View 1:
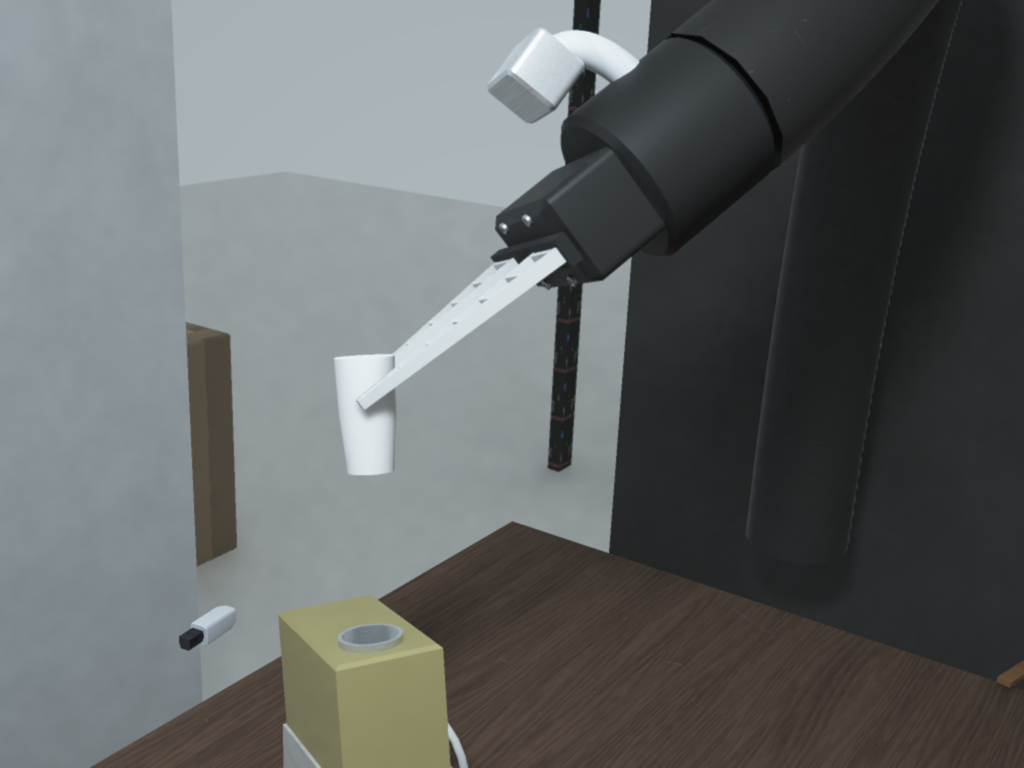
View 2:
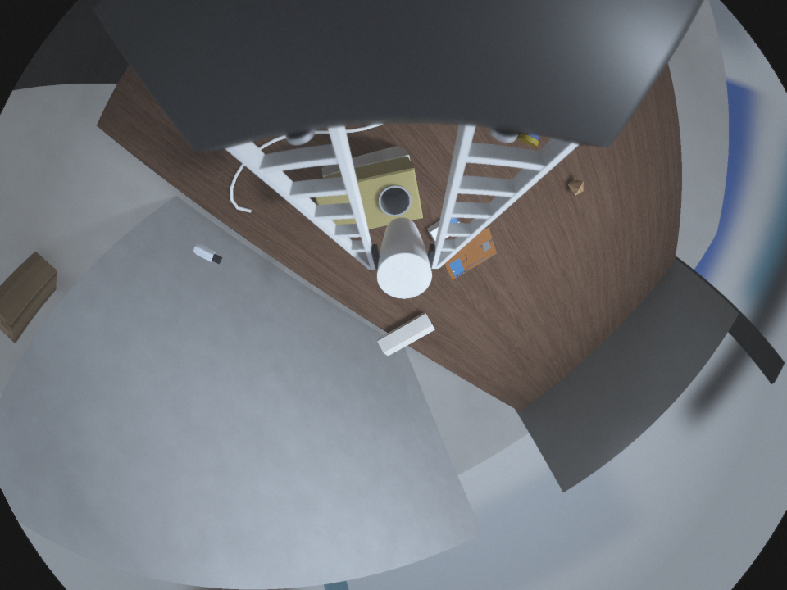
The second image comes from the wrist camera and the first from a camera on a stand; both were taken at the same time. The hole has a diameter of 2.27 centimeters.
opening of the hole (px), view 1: (370, 634)
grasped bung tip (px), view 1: (371, 471)
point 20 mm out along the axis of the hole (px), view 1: (366, 585)
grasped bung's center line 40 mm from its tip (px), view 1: (365, 369)
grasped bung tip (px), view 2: (401, 232)
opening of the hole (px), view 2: (395, 201)
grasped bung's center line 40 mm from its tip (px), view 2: (404, 270)
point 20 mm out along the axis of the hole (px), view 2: (396, 210)
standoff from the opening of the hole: 65.4 mm
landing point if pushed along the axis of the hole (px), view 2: (395, 195)
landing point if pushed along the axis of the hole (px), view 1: (382, 633)
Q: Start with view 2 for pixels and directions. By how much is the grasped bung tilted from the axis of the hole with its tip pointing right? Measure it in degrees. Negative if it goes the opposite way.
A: 2
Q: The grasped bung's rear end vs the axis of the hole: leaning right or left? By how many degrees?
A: left, 2°
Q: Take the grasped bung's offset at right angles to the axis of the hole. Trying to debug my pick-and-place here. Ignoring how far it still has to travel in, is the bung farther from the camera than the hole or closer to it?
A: Closer
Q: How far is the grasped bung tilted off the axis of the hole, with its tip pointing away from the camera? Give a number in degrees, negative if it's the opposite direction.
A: 1
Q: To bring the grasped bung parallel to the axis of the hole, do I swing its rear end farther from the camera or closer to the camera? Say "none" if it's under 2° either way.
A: none
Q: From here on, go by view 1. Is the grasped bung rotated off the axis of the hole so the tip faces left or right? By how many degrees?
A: left, 1°
